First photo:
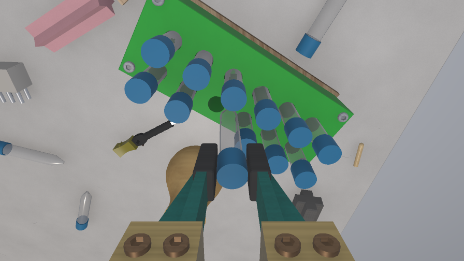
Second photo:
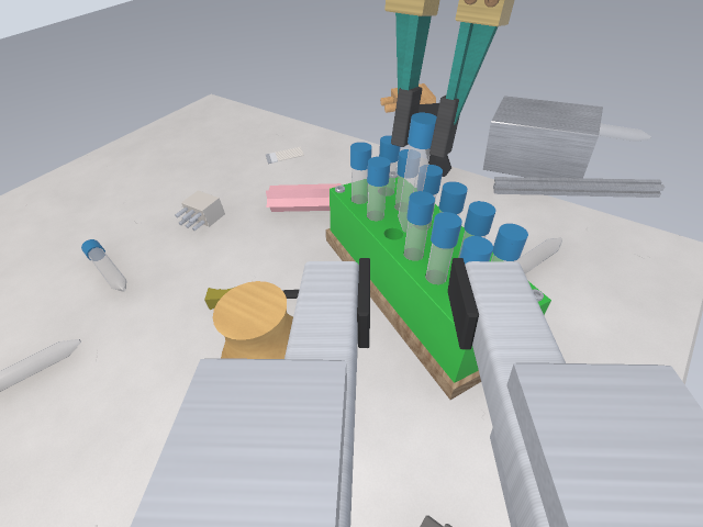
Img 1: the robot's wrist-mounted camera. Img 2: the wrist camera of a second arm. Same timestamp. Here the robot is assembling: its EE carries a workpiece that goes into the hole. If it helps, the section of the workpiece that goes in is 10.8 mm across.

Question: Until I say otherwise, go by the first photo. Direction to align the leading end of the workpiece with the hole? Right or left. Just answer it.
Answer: Left
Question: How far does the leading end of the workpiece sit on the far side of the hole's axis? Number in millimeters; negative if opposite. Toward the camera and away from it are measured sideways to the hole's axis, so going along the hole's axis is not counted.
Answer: 1
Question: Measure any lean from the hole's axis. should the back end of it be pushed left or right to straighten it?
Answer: left
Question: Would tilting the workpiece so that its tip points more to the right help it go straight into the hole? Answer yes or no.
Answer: yes
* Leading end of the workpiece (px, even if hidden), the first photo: x=228, y=110
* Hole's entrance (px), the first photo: x=216, y=104
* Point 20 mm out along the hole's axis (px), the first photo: x=214, y=117
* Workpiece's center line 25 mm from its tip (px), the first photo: x=229, y=128
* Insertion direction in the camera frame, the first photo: [0.00, -0.47, 0.88]
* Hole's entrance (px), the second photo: x=393, y=233
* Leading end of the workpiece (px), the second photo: x=405, y=230
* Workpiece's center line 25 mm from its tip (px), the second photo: x=411, y=194
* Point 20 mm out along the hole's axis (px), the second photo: x=396, y=205
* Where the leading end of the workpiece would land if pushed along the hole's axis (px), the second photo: x=404, y=239
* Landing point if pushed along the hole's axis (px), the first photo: x=228, y=106
